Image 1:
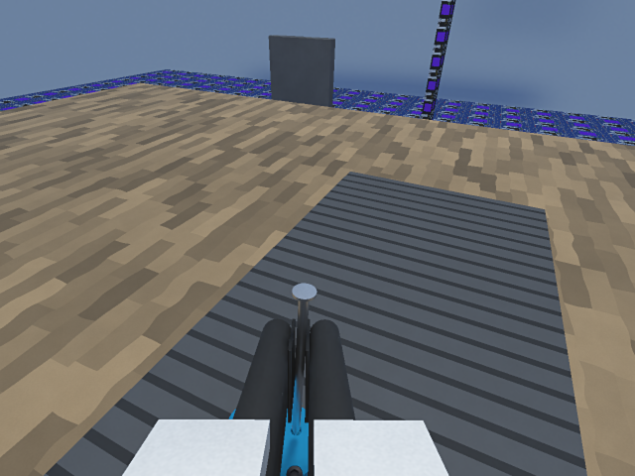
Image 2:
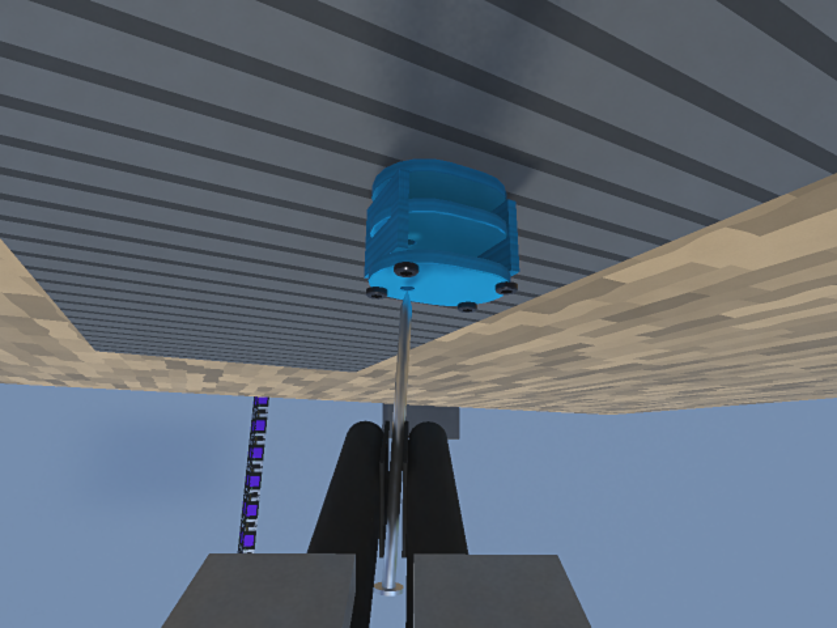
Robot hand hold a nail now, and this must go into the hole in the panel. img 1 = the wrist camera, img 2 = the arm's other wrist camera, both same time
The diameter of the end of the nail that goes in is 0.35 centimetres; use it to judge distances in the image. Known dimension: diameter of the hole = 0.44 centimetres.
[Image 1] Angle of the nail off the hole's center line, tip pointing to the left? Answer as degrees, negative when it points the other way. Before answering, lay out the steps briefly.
Tip at (295,435)
50 mm back along its center line: (300,354)
If it were straight, that would be at (293,358)
The difference has a component of 6.9 px to the right
At about 2.89 px/mm, that's 6.9 / 2.89 = 2.4 mm
Its back end leans asin(2.4 / 50) = 3° that way, so its tip points to the left
=> 3
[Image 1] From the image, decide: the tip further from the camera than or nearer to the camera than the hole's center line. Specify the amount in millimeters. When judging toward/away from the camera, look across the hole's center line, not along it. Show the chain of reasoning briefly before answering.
Image 1: tip at (295,435), hole at (296,429)
Image 2: tip at (407,290), hole at (407,289)
Let g be the gap along the axis, d the offset away from image 1's camera, and s the offset to the right in image 1
s ≈ -0.2 mm
In image 1 it looks -1.9 mm out along the axis: 0.47 g + 0.88 d = -1.9
In image 2 it looks 0.5 mm out along the axis: 0.94 g + 0.33 d + 0.02 s = 0.5
Solving: g = 1.6 mm, d = -3.0 mm
=> nearer, 3.0 mm
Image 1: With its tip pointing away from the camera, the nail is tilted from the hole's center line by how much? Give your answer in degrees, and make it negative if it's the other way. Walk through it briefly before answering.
If it were straight, the nail would be seen about 28° from end-on
It's seen about 30° from end-on
Its back end leans 30 - 28 = 2° further from the camera, so its tip points nearer to the camera
=> -2
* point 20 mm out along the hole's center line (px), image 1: (295,403)
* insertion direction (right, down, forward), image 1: [-0.02, 0.84, 0.55]
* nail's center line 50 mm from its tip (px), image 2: (395,471)
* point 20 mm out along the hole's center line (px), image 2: (406,355)
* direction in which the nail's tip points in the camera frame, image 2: [0.05, -0.97, 0.24]
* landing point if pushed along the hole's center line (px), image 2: (407,285)
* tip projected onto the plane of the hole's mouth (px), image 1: (295,436)
